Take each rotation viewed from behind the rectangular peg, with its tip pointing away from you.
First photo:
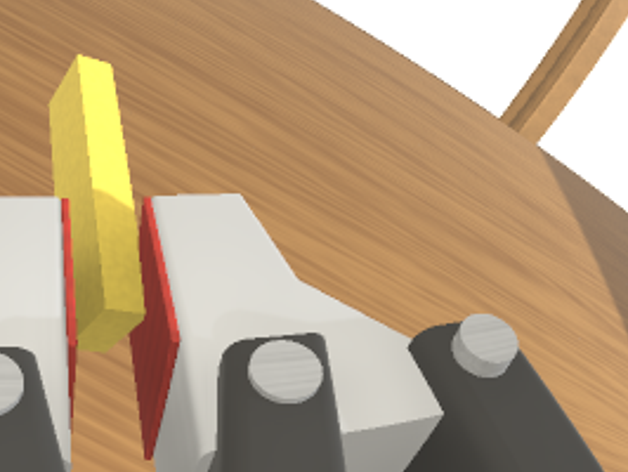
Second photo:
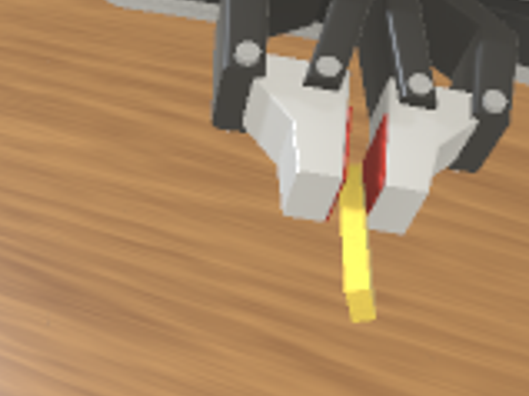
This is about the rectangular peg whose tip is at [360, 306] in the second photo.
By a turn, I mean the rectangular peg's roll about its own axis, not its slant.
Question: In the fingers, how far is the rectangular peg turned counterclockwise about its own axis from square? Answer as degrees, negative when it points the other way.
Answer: -22
